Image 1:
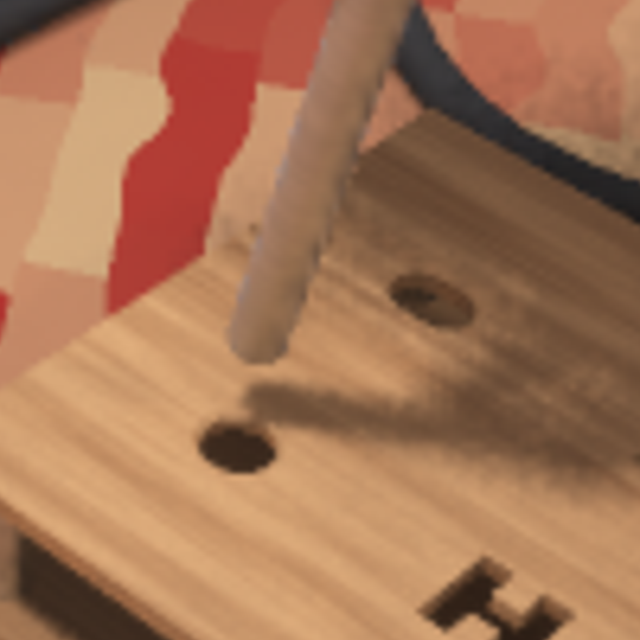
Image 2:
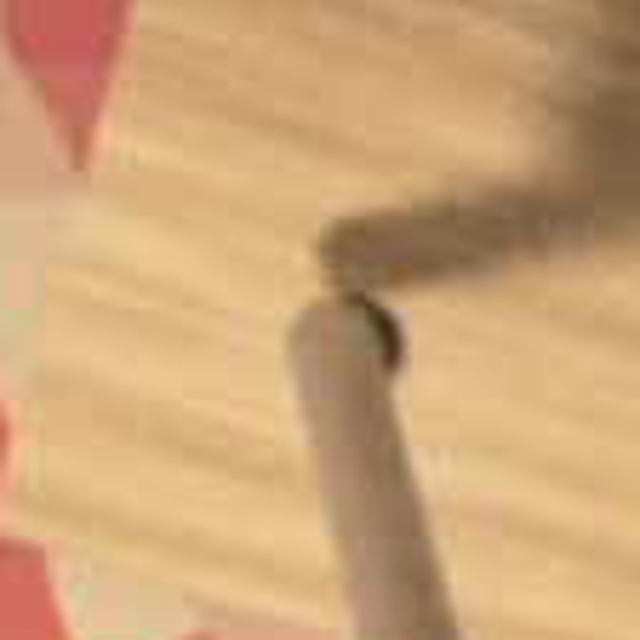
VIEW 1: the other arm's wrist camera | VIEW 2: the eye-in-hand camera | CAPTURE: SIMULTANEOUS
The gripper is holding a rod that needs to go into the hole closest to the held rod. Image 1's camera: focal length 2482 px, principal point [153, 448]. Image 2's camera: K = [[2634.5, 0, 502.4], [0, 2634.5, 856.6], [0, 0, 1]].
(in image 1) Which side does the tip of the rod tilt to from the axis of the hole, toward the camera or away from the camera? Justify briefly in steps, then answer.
If it were straight, the rod would be seen about 49° from end-on
It's seen about 36° from end-on
Its back end leans 49 - 36 = 13° toward the camera, so its tip points away from the camera
Answer: Away

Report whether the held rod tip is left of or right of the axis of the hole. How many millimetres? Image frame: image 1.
Right, 0.3 mm

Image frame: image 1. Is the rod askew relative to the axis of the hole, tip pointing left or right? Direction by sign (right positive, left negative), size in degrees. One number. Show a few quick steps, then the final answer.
Tip at [255, 344]
30 mm back along its center line: [332, 122]
If it were straight, that would be at [293, 52]
The difference has a component of 47.2 px right
At about 13.16 px/mm, that's 47.2 / 13.16 = 3.6 mm
Its back end leans asin(3.6 / 30) = 7° that way, so its tip points left
Answer: -7

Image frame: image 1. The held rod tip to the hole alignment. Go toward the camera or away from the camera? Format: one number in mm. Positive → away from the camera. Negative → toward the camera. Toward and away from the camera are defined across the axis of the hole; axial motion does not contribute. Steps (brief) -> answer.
Image 1: tip at [255, 344], hole at [239, 440]
Image 2: tip at [328, 331], hole at [349, 349]
Let g be the gap along the axis, d the offset away from image 1's camera, and s the offset to the right in image 1
s ≈ 0.3 mm
In image 1 it looks 8.3 mm out along the axis: 0.73 g + 0.69 d = 8.3
In image 2 it looks -0.8 mm out along the axis: 0.34 g - 0.84 d - 0.41 s = -0.8
Solving: g = 7.7 mm, d = 3.9 mm
Answer: -3.9
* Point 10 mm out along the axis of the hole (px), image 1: [250, 354]
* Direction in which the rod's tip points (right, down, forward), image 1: [-0.16, 0.52, 0.84]
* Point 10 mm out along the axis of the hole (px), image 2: [341, 405]
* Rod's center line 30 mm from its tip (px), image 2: [404, 623]
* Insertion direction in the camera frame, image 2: [0.00, -0.51, 0.86]
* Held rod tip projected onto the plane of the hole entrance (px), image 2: [335, 290]
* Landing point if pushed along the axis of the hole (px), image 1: [247, 410]

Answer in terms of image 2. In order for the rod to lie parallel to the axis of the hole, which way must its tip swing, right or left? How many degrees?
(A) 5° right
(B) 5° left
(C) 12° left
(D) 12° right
D
